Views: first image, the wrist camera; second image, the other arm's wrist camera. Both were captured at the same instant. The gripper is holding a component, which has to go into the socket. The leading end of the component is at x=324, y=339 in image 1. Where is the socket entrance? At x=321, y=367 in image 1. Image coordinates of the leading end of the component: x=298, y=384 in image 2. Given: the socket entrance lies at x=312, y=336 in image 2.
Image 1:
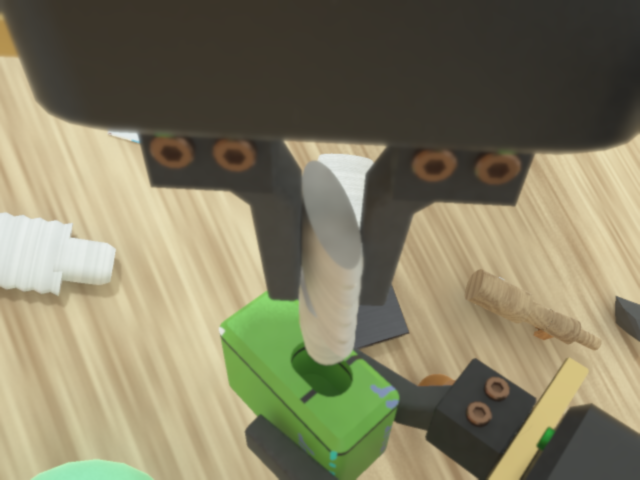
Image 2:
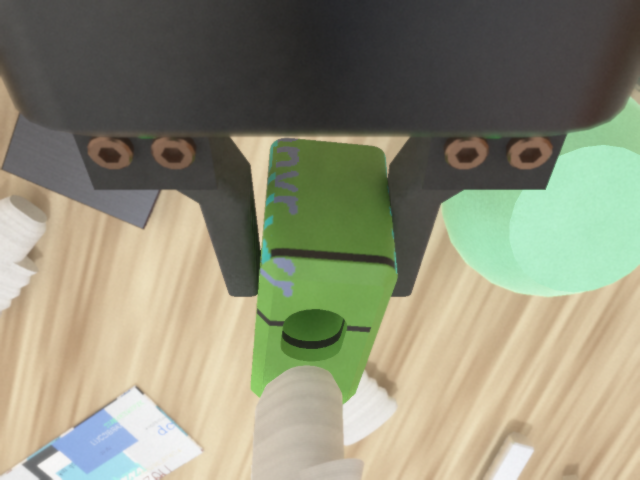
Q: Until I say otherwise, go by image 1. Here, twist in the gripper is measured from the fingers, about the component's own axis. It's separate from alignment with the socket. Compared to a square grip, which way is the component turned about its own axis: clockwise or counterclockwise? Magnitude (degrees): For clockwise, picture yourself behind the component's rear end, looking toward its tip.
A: 17° counterclockwise
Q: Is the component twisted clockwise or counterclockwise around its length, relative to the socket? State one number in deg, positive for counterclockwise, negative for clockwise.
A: -29
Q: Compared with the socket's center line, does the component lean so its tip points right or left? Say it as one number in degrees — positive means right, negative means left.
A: 0
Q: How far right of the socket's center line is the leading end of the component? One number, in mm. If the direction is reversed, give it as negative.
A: 0.4
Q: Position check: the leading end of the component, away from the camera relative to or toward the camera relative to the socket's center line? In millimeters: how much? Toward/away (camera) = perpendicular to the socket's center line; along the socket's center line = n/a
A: 2.4 mm away
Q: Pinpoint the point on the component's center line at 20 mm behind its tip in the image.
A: x=327, y=283
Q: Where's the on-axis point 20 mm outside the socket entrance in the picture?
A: x=324, y=316
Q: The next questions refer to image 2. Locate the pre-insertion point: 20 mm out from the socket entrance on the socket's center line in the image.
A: x=312, y=463
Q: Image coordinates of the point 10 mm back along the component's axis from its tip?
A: x=297, y=449
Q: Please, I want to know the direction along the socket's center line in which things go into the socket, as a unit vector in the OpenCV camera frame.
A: [0.00, -0.76, 0.65]
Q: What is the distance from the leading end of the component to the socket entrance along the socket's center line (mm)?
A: 7.5
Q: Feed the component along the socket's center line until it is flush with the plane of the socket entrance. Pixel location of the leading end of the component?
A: x=299, y=340
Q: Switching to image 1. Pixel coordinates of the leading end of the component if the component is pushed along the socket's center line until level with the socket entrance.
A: x=324, y=357
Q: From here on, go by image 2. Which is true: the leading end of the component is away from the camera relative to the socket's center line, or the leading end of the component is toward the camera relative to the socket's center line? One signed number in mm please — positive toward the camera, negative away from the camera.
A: -1.2
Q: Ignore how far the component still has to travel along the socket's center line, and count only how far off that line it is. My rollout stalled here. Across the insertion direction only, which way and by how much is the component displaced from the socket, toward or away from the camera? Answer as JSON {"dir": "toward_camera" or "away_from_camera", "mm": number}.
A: {"dir": "away_from_camera", "mm": 1.2}
